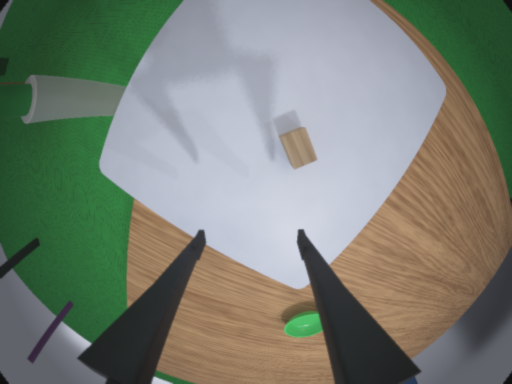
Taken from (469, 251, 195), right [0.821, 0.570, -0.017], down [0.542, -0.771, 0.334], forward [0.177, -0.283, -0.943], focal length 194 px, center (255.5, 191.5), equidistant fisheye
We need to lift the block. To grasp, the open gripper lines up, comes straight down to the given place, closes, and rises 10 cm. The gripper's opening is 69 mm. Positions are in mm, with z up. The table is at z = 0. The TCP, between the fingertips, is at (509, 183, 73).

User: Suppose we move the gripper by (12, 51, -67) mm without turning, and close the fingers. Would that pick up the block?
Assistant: No

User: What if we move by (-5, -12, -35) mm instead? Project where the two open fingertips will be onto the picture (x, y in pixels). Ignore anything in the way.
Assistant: (203, 222) and (277, 222)

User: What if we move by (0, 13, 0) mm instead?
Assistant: (213, 225) and (307, 223)

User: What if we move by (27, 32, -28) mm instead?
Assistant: (258, 209) and (336, 207)

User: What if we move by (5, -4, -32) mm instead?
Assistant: (217, 223) and (292, 222)

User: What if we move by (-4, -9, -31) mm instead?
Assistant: (205, 222) and (280, 222)

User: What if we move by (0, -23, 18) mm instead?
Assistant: (186, 268) and (280, 270)

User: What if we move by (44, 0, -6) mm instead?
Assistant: (253, 259) and (333, 255)

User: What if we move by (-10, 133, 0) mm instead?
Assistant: (303, 72) and (392, 87)
